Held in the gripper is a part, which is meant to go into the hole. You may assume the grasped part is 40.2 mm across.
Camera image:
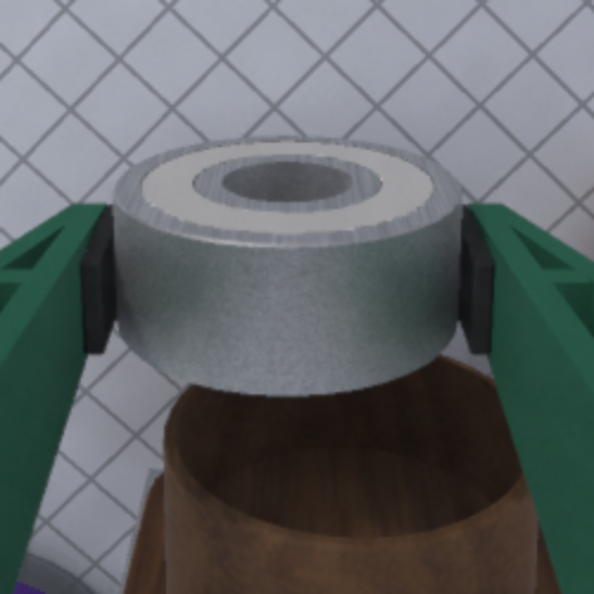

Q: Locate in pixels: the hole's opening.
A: [350, 423]
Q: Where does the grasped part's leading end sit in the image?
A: [287, 308]
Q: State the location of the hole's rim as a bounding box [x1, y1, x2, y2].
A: [175, 342, 528, 537]
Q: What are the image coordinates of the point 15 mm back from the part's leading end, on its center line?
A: [287, 188]
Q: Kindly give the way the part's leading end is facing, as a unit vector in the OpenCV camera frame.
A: [0.00, 0.98, 0.18]
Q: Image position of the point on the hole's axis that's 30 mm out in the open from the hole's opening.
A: [353, 177]
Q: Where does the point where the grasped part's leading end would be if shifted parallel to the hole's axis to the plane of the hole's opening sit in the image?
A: [287, 401]
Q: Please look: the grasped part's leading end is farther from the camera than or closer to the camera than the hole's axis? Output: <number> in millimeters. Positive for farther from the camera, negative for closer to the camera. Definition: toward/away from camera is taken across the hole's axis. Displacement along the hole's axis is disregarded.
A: 5
